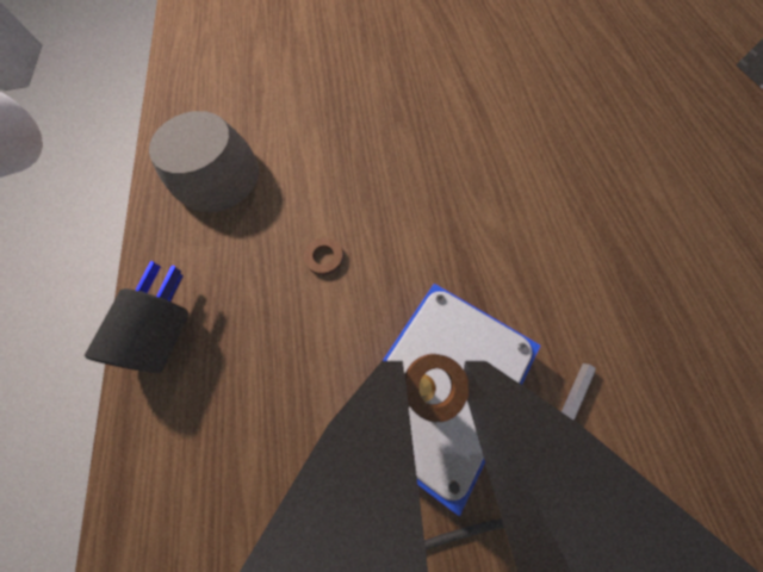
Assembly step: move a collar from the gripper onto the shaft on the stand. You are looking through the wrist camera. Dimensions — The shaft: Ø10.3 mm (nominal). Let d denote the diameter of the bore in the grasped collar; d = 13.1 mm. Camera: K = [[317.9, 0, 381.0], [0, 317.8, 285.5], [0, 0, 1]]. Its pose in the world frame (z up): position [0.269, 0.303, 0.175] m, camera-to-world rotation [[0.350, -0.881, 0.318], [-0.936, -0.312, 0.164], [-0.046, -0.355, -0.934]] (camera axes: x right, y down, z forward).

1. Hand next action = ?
Tilt the collar's tail end 7 degrees left and 16 degrees toward the top of the picture, pivoting on its leading end. Move the collar 3.3 mm left. Then guide it straight on.
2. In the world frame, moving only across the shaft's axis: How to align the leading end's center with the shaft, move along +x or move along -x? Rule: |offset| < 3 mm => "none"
none
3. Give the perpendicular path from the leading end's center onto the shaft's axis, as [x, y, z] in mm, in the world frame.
[-1.1, 3.1, 0.1]
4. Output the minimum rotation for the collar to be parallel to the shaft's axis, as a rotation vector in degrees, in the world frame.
[-13, 12, 1]
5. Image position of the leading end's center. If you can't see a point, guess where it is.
x=433, y=385
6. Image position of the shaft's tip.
x=423, y=386
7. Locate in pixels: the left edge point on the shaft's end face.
x=415, y=386
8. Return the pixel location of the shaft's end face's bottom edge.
x=423, y=395
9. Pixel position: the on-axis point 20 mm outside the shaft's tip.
x=430, y=379
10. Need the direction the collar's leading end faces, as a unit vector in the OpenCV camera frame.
[-0.13, 0.15, 0.98]
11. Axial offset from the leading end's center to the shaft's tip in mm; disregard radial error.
Unclear from nearly end-on: probably 0 to 11 mm. A look from the side would help.
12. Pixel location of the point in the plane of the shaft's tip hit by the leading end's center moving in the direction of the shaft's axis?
x=432, y=386
